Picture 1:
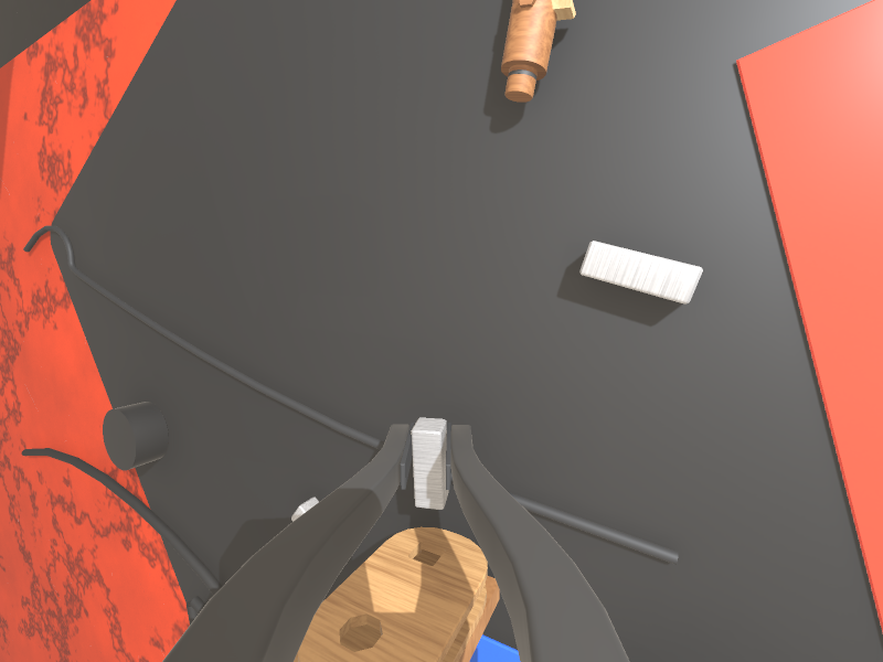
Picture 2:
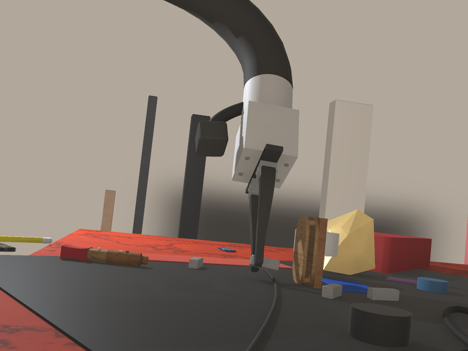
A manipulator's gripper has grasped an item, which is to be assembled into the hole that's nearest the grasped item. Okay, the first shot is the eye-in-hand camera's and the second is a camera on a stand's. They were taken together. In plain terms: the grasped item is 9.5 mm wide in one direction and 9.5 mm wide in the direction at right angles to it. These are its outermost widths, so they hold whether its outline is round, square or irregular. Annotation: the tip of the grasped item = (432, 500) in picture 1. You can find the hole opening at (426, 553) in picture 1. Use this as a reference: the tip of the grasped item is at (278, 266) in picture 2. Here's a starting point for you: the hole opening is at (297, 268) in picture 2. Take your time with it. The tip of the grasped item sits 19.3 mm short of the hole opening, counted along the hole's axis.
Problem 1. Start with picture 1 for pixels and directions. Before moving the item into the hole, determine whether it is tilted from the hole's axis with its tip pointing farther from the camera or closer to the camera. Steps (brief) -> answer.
If it were straight, the item would be seen about 60° from end-on
It's seen about 53° from end-on
Its tail end leans 60 - 53 = 7° closer to the camera, so its tip points farther from the camera
So: Farther
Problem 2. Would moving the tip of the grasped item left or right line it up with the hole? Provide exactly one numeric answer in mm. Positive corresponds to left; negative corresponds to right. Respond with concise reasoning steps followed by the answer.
Tip at (432, 500), hole at (426, 553)
Gap along the axis ≈ 19.3 mm
Pushed straight in, it lands at (431, 554)
Its miss has a component of 4.3 px right
Scale that way ≈ 2.98 px/mm
Offset = 4.3 / 2.98 = 1.4 mm
So: 1.4
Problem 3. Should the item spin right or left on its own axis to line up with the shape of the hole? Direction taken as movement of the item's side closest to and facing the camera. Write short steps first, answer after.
Across its tip, its midline runs from (420, 499) to (444, 501)
Matched to the hole, that would run from (421, 497) to (443, 503)
So it's rolled about 16° right
So: Left
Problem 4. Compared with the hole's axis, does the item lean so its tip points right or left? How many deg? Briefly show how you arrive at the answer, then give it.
Tip at (432, 500)
20 mm back along its center line: (430, 445)
If it were straight, that would be at (433, 442)
The difference has a component of 3.2 px left
At about 3.12 px/mm, that's 3.2 / 3.12 = 1.0 mm
Its tail end leans asin(1.0 / 20) = 3° that way, so its tip points right
So: 3° right
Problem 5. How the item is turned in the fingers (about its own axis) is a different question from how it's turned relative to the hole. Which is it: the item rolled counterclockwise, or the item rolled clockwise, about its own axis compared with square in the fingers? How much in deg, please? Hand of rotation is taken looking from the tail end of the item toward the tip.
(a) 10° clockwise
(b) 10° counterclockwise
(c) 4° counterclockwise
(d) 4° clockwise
a
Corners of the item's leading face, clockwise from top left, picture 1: (423, 491), (446, 493), (442, 510), (416, 507)
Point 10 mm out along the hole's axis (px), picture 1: (427, 525)
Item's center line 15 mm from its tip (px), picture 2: (263, 262)
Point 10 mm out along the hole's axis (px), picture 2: (287, 267)
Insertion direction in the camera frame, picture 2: [0.99, 0.11, 0.12]
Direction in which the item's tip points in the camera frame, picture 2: [0.97, 0.24, 0.10]
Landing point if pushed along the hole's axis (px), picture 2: (297, 268)
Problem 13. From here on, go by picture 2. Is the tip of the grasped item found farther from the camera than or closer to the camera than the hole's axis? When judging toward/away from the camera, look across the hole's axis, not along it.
Farther
